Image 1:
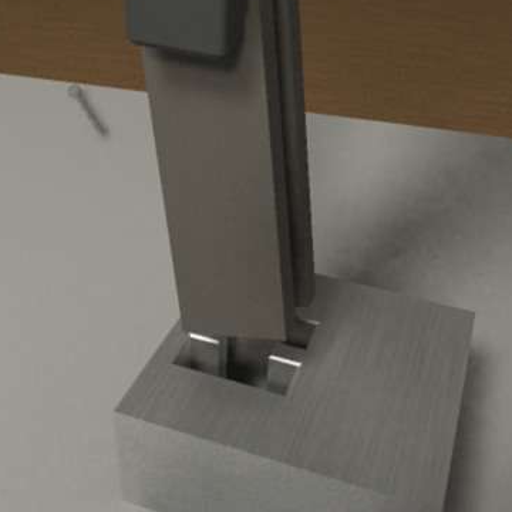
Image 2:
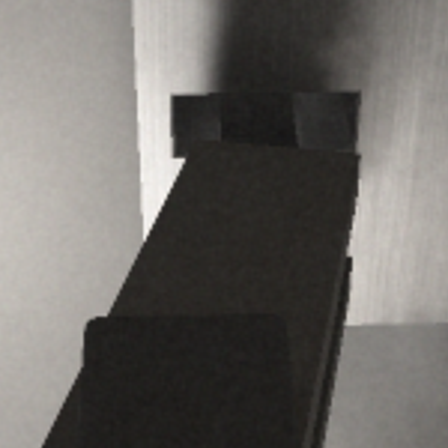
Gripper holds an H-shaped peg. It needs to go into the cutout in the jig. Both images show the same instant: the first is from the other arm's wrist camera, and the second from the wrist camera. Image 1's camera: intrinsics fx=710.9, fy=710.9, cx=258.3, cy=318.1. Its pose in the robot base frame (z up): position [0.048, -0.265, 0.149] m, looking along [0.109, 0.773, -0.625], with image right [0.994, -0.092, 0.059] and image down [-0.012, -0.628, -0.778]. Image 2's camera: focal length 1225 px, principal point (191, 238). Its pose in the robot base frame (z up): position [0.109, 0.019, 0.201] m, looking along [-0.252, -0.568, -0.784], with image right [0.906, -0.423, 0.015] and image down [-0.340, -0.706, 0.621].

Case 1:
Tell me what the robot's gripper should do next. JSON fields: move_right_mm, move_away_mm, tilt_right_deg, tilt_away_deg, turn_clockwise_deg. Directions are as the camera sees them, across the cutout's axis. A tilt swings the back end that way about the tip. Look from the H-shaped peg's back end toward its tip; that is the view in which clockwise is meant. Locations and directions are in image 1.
{"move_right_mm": -0.5, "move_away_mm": 2.2, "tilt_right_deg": 9, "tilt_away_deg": -13, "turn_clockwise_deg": 0}

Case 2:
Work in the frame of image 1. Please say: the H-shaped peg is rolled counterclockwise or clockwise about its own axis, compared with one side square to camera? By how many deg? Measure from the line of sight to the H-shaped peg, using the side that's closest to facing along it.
Clockwise, 22°
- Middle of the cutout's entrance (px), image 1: (248, 341)
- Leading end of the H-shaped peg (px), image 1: (251, 312)
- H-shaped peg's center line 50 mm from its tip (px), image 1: (233, 131)
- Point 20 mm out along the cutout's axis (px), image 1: (251, 287)
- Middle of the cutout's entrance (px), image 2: (263, 170)
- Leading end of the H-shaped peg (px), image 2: (274, 220)
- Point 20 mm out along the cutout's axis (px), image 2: (270, 237)
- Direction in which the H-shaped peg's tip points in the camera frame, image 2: [0.20, -0.47, 0.86]
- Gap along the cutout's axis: 12.7 mm
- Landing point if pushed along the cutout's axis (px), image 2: (269, 179)
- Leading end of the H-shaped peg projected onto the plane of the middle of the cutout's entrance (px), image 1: (249, 347)
